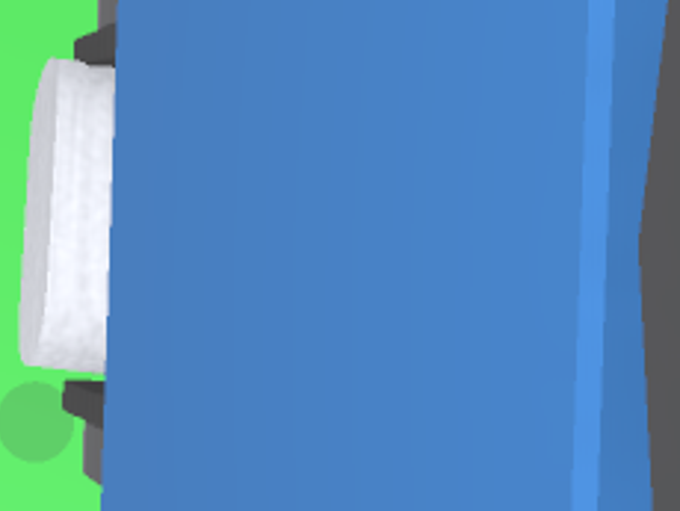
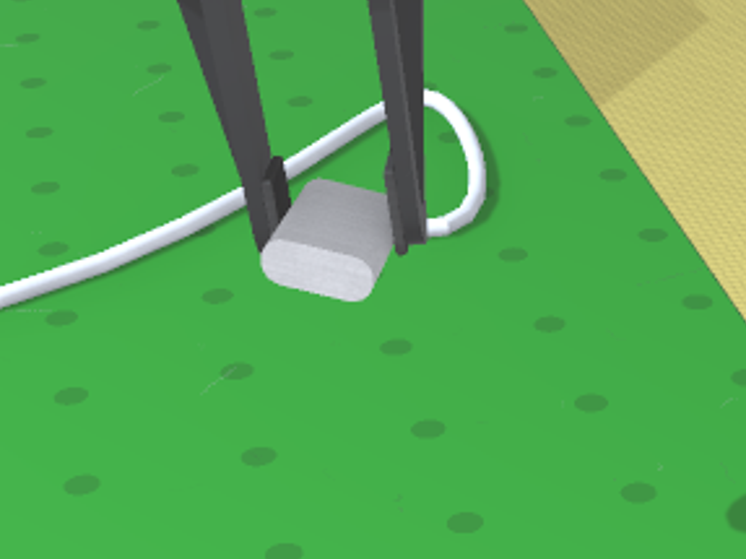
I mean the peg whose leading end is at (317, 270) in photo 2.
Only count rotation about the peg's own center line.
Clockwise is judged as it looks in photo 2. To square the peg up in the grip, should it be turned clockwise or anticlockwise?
Anticlockwise
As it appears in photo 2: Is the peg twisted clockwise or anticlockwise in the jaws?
Clockwise
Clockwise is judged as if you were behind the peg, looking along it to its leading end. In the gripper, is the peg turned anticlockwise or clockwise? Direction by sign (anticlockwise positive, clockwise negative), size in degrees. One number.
17
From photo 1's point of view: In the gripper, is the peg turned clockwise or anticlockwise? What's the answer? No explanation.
Anticlockwise
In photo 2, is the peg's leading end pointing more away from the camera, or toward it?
Toward
